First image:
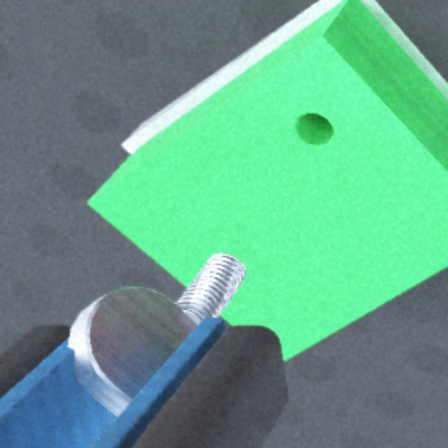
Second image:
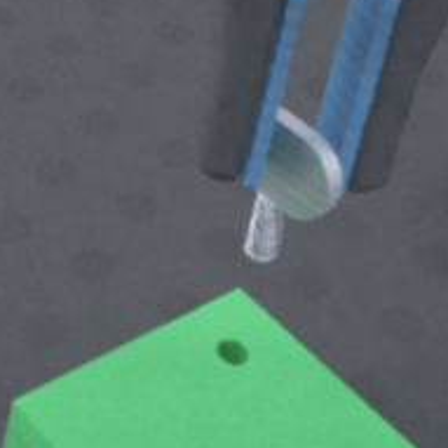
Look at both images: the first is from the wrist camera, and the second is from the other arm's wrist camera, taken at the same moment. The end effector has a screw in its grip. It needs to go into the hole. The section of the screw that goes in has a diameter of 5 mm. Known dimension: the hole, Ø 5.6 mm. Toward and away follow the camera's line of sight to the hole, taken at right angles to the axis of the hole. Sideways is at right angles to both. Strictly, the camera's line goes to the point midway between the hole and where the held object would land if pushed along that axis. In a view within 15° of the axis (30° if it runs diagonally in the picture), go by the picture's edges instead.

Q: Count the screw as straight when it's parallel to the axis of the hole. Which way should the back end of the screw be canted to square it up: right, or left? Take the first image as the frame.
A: It should be canted right.

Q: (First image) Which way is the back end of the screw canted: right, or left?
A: It's canted left.

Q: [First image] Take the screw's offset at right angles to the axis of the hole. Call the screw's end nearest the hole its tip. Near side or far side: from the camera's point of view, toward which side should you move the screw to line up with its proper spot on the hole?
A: Near side
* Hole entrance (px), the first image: (314, 130)
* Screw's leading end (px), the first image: (227, 267)
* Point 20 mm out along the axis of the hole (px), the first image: (268, 205)
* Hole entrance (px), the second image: (233, 351)
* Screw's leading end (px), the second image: (260, 250)
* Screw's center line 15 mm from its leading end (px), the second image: (281, 173)
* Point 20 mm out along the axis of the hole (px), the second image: (265, 265)
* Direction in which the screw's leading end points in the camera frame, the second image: [-0.11, 0.77, 0.63]
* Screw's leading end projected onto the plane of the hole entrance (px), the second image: (216, 371)
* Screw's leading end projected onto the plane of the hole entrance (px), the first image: (294, 157)
